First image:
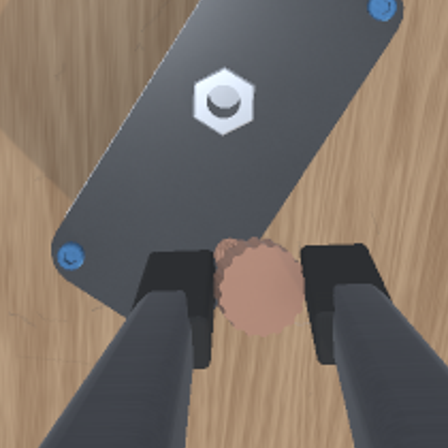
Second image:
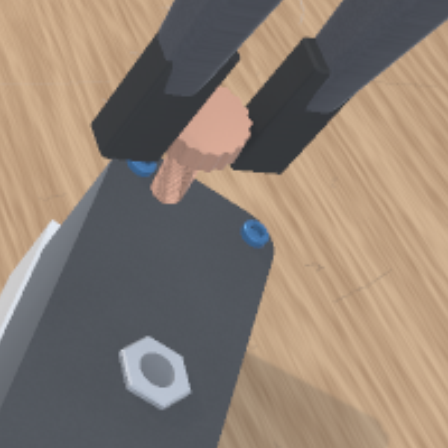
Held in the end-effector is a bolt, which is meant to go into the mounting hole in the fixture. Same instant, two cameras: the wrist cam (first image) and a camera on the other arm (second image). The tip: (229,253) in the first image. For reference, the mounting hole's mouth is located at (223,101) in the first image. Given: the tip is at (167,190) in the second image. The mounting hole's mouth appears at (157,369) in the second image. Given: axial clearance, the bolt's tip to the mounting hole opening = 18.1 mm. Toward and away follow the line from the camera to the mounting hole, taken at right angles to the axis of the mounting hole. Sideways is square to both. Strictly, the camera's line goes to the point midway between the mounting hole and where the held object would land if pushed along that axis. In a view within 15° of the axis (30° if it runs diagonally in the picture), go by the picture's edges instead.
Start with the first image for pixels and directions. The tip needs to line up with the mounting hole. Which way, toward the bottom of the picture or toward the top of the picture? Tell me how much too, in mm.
up, 25.4 mm

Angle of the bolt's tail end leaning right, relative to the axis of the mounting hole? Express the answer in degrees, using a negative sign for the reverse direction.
14.5

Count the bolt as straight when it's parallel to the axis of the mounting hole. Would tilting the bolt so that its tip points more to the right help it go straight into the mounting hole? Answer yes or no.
yes

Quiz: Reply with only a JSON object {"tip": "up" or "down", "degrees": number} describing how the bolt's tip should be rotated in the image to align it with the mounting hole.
{"tip": "up", "degrees": 6.2}

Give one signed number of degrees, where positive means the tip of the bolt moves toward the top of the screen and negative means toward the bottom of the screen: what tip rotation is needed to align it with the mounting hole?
6.2
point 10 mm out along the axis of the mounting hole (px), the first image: (222,110)
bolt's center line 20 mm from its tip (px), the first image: (259,286)
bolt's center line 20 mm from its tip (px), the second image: (203,126)
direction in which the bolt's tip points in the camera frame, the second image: [-0.21, 0.44, 0.87]
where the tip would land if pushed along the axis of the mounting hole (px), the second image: (117,249)
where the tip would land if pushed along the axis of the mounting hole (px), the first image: (230,221)

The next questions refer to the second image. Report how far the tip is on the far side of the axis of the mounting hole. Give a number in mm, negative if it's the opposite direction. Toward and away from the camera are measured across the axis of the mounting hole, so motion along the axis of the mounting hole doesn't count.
16.2

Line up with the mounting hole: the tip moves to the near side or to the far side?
near side
